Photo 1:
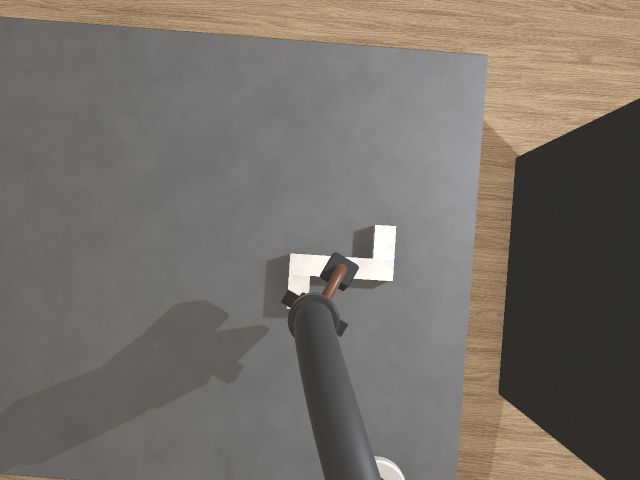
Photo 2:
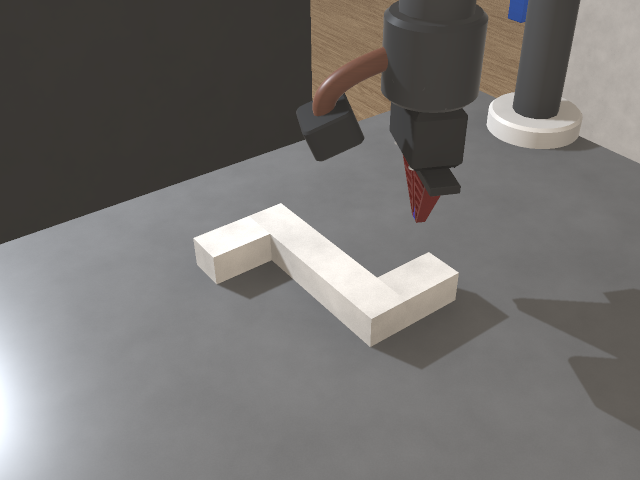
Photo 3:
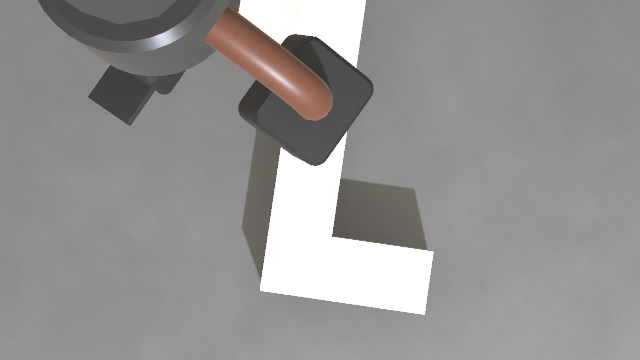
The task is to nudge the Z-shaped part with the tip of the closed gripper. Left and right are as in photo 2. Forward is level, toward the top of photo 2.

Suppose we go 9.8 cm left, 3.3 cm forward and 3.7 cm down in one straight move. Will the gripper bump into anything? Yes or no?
Yes
